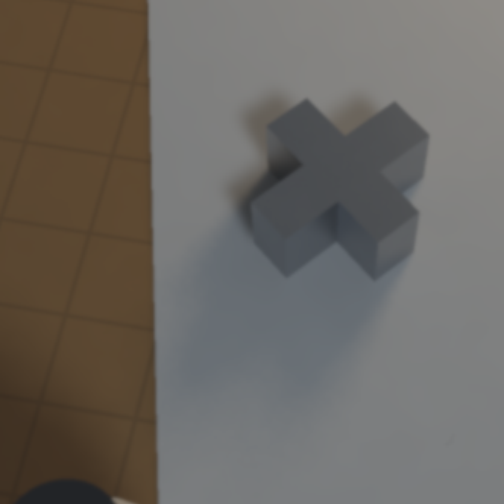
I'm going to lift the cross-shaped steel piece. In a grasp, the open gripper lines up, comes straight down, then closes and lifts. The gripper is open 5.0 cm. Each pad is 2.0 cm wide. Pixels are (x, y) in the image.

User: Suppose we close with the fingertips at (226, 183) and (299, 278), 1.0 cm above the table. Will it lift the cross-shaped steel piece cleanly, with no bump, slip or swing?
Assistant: Yes.
